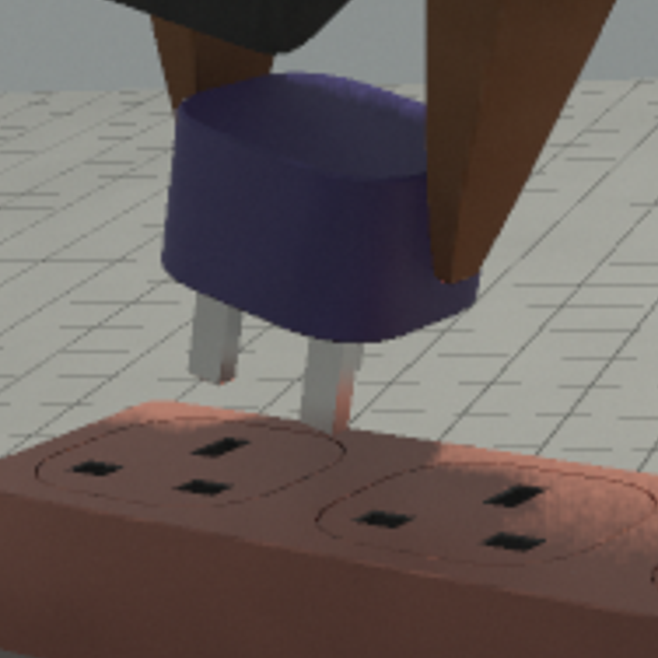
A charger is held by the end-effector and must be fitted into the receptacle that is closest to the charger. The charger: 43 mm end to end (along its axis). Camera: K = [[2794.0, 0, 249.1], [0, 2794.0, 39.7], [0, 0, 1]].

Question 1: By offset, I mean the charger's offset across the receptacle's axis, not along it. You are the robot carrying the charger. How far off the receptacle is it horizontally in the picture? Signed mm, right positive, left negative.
+18.6 mm
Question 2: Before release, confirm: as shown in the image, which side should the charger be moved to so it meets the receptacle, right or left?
Left
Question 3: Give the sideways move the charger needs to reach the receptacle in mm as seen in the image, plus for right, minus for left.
-18.6 mm
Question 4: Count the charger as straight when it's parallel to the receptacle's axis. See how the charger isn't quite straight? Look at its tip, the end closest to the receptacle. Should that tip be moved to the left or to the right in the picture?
Right
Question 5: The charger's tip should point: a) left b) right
b
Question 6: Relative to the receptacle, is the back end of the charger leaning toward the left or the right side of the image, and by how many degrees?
Toward the right side, 11 degrees
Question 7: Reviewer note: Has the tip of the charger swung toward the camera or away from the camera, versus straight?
The tip has swung 9° away from the camera.
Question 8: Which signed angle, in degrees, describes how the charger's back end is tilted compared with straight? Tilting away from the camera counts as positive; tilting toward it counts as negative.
-9°
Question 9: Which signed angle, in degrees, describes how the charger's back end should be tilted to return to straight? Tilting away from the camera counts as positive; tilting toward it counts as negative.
+9°
